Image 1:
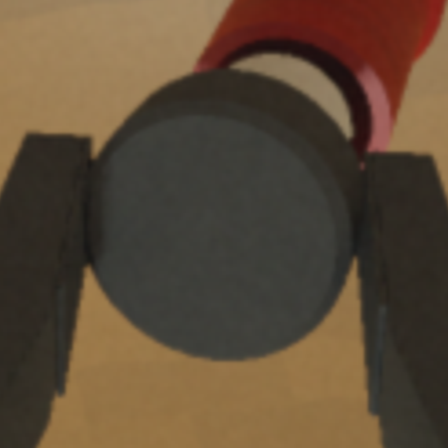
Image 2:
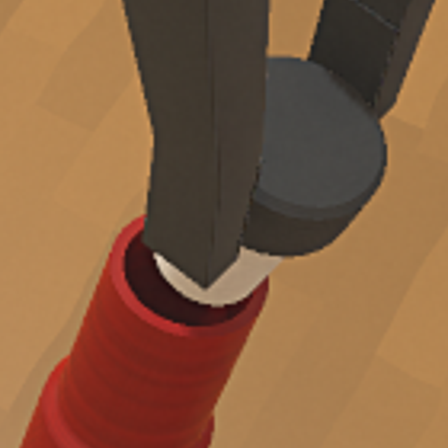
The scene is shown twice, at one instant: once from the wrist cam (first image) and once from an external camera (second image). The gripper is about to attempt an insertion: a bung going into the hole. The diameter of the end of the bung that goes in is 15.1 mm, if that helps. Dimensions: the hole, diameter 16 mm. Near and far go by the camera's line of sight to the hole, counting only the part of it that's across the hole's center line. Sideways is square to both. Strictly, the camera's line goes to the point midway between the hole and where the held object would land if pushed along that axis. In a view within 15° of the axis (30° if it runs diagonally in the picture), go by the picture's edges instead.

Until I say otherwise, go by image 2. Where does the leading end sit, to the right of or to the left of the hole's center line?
right
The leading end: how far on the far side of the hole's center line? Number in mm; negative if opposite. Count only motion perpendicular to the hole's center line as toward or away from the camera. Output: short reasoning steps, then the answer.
Image 2: leading end at [208, 255], hole at [189, 272]
Image 1: leading end at [276, 126], hole at [286, 116]
Let g be the gap along the axis, d the offset away from image 2's camera, and s the offset to the right in image 2
s ≈ 1.2 mm
In image 2 it looks 2.6 mm out along the axis: 0.65 g + 0.76 d = 2.6
In image 1 it looks -0.5 mm across the axis (right is positive): -0.79 d - 0.62 s = -0.5
Solving: g = 4.4 mm, d = -0.3 mm
Answer: -0.3
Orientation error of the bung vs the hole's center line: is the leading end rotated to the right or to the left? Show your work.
Leading end at [208, 255]
20 mm back along its center line: [278, 163]
If it were straight, that would be at [256, 144]
The difference has a component of 26.9 px to the right
At about 9.0 px/mm, that's 26.9 / 9.0 = 3.0 mm
Its rear end leans asin(3.0 / 20) = 9° that way, so its leading end points to the left
Answer: left
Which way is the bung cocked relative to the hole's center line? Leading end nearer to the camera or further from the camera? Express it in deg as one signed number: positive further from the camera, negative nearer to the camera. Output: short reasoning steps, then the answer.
Leading end at [208, 255]
20 mm back along its center line: [278, 163]
If it were straight, that would be at [256, 144]
The difference has a component of 8.0 px nearer to the camera
At about 6.79 px/mm, that's 8.0 / 6.79 = 1.2 mm
Its rear end leans asin(1.2 / 20) = 3° that way, so its leading end points further from the camera
Answer: 3
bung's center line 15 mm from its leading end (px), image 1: [241, 184]
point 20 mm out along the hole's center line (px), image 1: [238, 228]
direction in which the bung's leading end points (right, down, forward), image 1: [0.26, -0.18, 0.95]
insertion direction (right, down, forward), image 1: [0.27, -0.34, 0.90]
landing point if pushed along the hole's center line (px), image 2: [197, 278]
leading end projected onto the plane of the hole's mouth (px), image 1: [286, 104]
